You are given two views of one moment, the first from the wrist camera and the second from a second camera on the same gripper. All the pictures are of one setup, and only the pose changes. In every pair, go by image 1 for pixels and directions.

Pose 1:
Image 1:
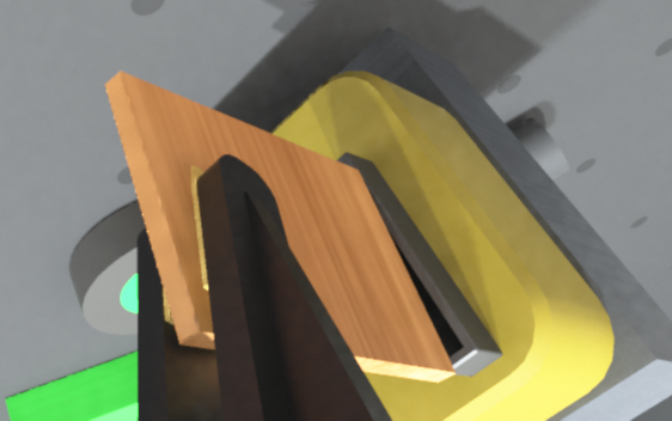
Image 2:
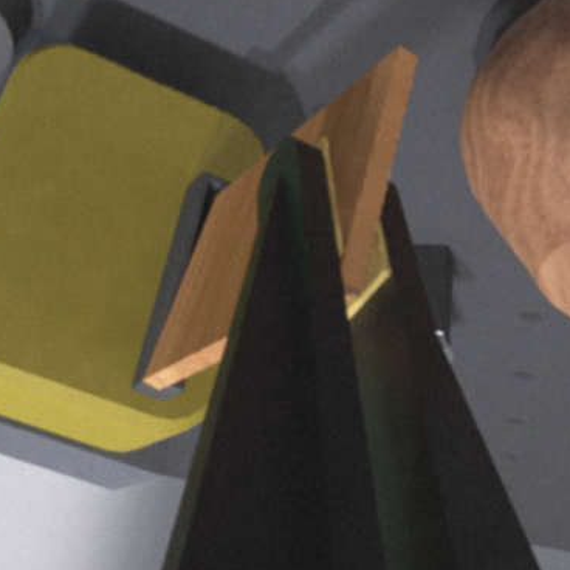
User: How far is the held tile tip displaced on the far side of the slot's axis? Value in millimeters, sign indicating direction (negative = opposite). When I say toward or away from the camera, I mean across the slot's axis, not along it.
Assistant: -2
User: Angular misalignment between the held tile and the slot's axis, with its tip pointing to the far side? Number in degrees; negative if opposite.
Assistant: 1
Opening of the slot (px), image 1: [391, 253]

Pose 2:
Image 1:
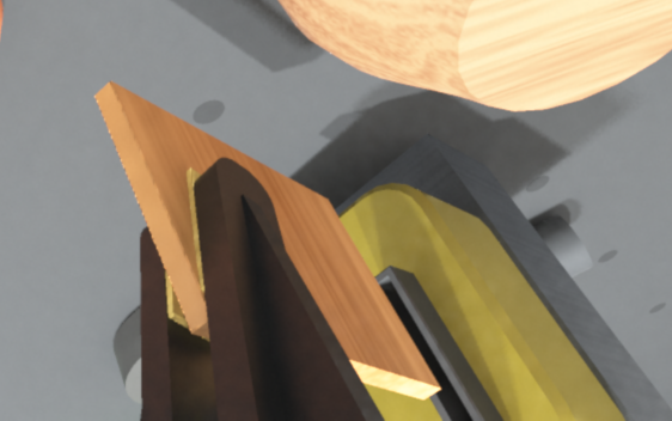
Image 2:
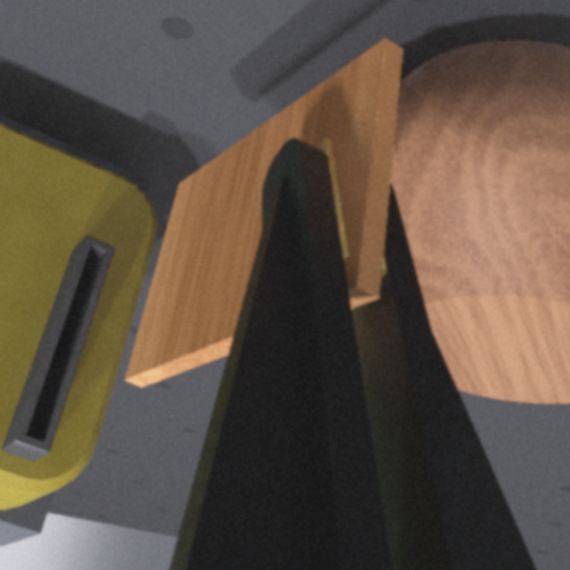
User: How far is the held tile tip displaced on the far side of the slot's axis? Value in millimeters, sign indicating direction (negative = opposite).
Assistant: 0
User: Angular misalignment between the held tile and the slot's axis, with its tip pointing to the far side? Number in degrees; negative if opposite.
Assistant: 5
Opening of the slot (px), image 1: [431, 367]

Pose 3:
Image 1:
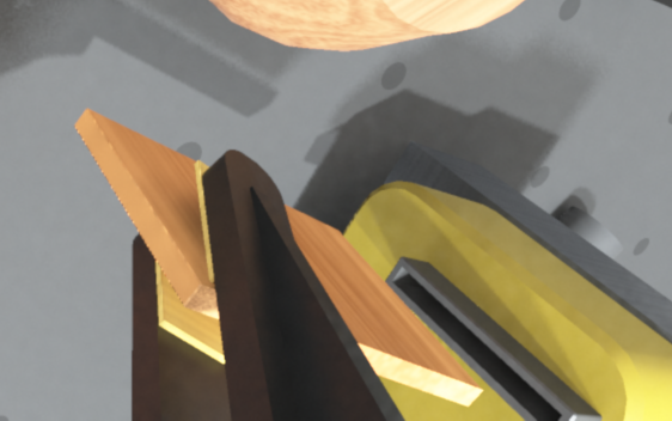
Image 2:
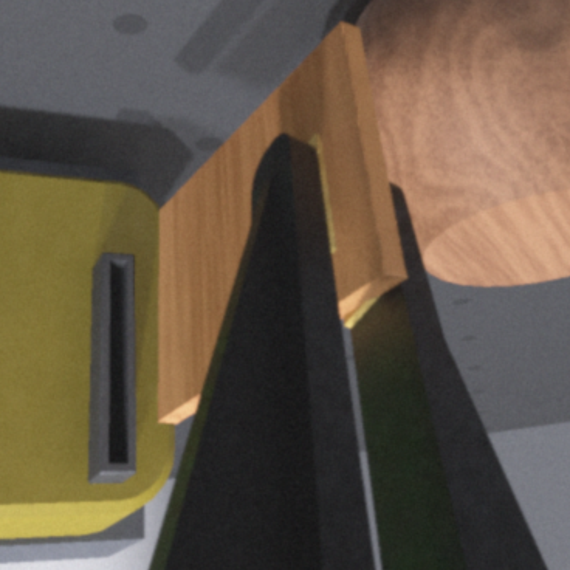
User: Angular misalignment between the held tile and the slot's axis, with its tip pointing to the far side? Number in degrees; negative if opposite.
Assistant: 3
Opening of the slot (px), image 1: [468, 341]

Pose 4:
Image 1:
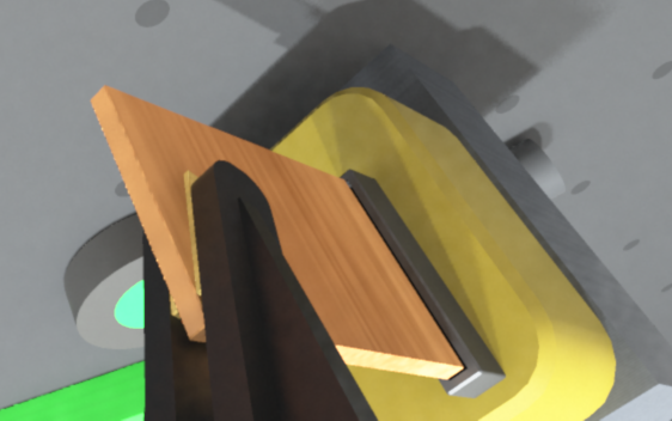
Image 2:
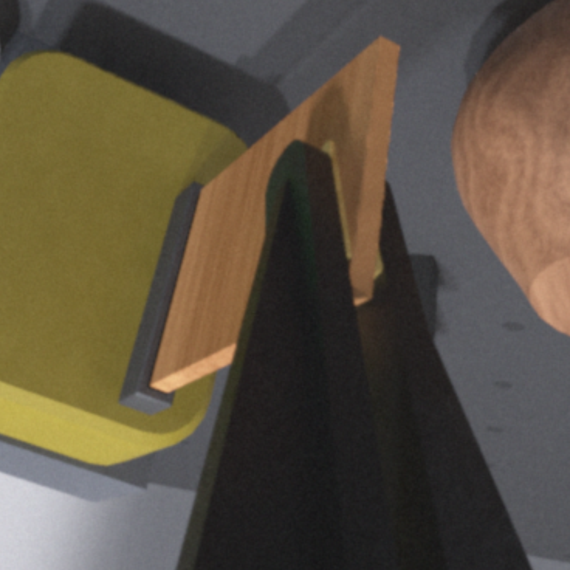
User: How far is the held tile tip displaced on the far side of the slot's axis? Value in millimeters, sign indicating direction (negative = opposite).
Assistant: 0
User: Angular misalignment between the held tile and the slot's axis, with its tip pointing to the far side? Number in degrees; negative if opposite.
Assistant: 0
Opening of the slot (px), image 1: [394, 272]

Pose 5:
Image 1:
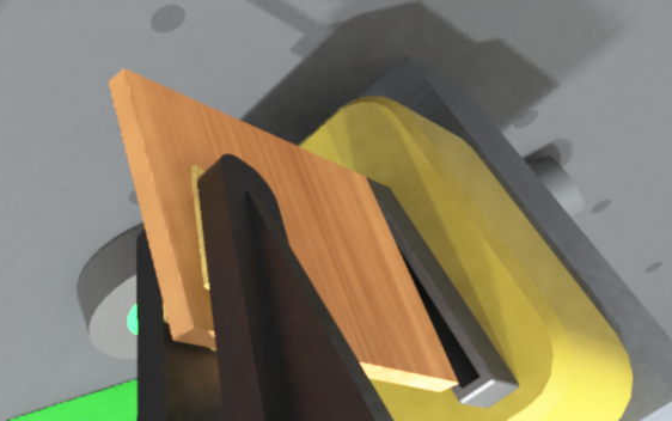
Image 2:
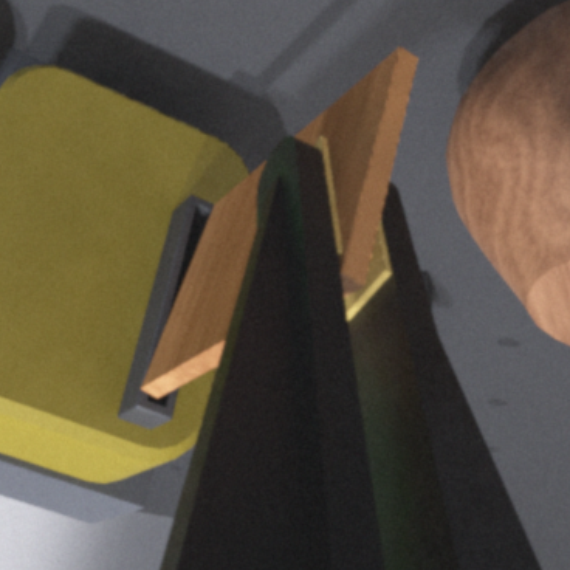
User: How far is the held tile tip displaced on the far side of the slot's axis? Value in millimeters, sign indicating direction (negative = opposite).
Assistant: 0
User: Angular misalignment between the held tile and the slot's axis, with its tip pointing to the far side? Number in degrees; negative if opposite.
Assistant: 0
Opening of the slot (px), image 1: [407, 279]
